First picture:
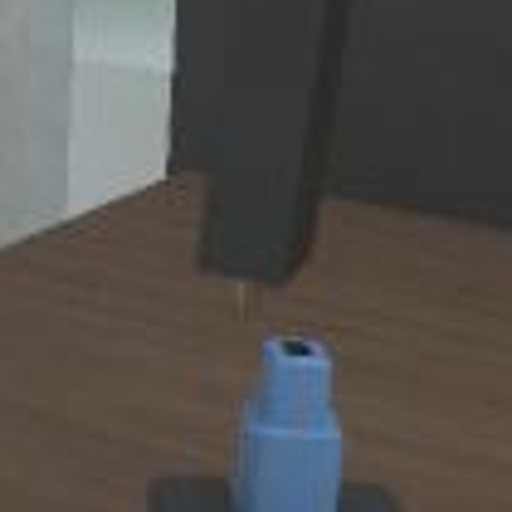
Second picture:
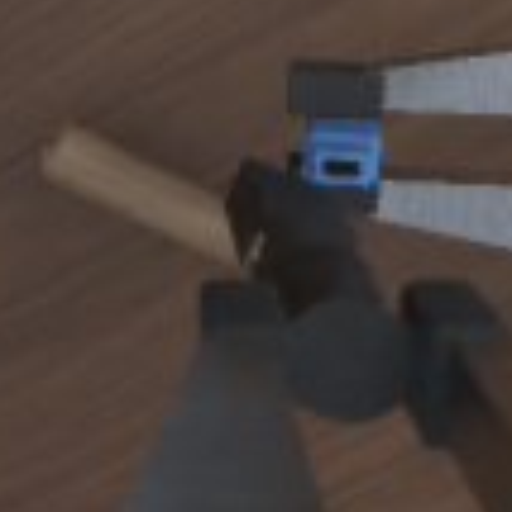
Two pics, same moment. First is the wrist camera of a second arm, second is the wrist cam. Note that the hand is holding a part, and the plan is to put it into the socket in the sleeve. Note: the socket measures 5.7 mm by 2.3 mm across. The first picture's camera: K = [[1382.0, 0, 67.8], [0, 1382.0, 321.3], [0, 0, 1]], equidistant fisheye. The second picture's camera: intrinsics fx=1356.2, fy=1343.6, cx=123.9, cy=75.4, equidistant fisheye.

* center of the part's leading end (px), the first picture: x=247, y=312
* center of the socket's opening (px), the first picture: x=297, y=349
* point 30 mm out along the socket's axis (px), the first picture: x=320, y=2
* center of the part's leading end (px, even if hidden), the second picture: x=270, y=189
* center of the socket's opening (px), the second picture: x=341, y=168
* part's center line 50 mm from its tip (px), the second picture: x=312, y=280
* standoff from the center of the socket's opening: 1.0 mm
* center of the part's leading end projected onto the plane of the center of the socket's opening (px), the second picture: x=271, y=187
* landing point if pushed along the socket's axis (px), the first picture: x=246, y=323
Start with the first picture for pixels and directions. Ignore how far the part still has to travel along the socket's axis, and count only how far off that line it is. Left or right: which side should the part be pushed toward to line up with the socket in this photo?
right
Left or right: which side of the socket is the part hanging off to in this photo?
left
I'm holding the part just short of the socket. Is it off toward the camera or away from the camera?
It's off away from the camera.
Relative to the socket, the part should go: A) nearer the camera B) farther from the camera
A
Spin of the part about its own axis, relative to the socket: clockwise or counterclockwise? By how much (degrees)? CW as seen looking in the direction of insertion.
Unclear from this view: somewhere between 36.0 degrees clockwise and 5.0 degrees clockwise. A closer look or another angle would help.
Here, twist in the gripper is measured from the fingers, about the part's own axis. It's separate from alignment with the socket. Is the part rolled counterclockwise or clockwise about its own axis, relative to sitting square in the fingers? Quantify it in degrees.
Unclear from this view: probably between 42.0 degrees clockwise and 10.0 degrees clockwise. I'd look again from closer, or from another side.
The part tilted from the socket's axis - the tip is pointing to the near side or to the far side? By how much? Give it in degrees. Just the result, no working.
far side, 7.0 degrees
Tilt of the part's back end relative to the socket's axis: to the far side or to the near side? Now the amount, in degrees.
near side, 7.0 degrees
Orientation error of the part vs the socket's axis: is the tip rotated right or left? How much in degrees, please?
left, 5.0 degrees
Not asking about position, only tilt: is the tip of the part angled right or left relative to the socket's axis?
left
